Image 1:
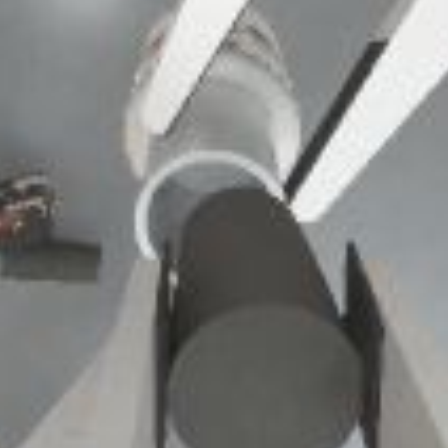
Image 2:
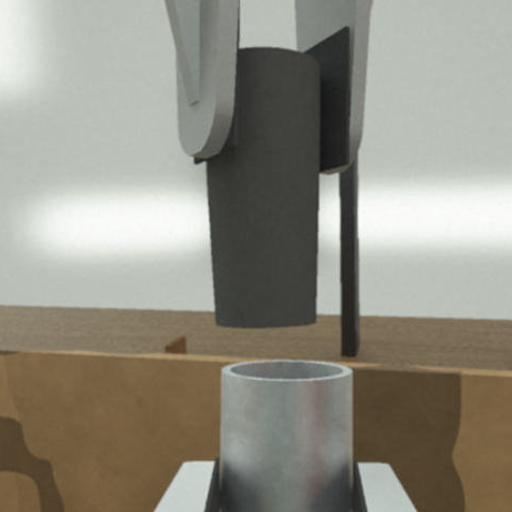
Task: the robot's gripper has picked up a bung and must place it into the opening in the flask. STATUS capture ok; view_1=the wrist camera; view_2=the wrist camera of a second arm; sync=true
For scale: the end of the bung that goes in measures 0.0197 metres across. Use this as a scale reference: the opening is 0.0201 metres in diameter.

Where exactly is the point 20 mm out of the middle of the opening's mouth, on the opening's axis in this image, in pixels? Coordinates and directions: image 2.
(287, 257)
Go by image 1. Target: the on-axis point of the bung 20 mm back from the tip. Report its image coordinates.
(250, 299)
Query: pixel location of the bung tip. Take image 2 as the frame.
(266, 323)
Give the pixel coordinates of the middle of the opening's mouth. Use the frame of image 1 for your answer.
(211, 223)
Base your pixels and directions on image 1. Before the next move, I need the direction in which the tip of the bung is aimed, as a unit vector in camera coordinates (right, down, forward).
[-0.04, -0.29, 0.96]
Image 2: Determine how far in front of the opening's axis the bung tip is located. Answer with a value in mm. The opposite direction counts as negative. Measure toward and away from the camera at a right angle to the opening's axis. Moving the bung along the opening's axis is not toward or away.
2.1
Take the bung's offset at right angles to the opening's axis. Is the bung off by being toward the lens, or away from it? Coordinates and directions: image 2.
Toward the lens, 2.1 mm.
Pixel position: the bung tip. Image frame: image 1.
(241, 244)
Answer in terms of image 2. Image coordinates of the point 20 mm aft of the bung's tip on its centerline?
(263, 209)
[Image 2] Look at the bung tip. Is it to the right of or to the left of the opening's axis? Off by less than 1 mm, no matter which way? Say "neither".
left
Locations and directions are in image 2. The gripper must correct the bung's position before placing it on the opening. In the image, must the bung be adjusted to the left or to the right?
To the right
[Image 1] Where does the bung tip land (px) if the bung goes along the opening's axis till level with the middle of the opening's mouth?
(239, 224)
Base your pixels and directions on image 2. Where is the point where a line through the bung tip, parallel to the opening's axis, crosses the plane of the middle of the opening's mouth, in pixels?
(265, 371)
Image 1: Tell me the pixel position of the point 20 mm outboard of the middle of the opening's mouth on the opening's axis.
(211, 273)
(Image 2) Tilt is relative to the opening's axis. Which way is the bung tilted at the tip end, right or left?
Right
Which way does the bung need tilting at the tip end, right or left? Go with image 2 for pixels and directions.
Left
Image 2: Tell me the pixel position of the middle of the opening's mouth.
(286, 369)
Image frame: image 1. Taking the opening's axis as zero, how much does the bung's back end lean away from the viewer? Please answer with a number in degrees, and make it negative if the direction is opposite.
0
